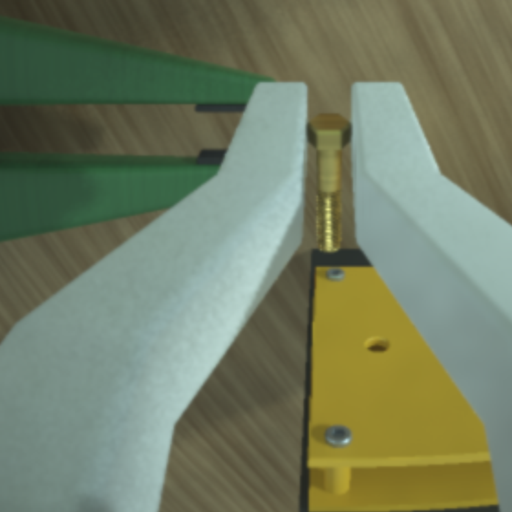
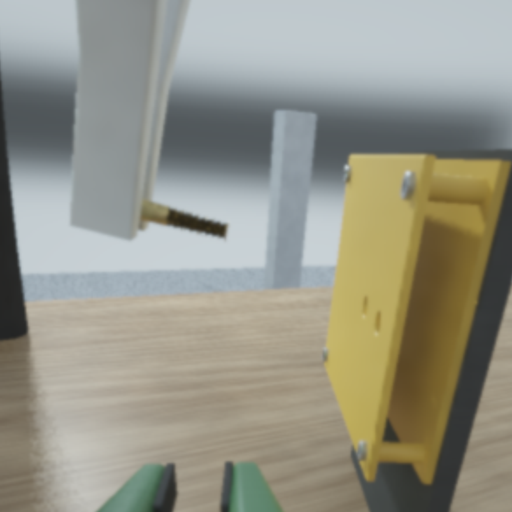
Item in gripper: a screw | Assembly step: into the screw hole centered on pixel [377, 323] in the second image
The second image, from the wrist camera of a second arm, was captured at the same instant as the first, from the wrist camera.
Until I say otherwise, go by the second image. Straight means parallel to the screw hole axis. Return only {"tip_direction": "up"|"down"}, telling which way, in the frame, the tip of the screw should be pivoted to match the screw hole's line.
{"tip_direction": "up"}
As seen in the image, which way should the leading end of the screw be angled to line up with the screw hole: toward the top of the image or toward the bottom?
top
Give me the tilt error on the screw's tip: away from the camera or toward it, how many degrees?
Away from the camera, 2.4°
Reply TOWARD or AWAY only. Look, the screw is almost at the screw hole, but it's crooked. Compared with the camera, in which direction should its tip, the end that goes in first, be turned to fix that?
TOWARD
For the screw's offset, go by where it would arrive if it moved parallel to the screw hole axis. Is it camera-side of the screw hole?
Yes.
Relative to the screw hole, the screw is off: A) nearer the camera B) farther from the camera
A
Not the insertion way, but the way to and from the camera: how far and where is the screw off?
15 mm too close to the camera
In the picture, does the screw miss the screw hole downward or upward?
It misses upward in the picture.
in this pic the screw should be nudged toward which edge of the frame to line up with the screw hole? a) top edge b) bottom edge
b
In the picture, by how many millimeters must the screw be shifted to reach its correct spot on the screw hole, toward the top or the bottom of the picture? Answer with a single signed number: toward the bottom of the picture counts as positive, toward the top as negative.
+17 mm
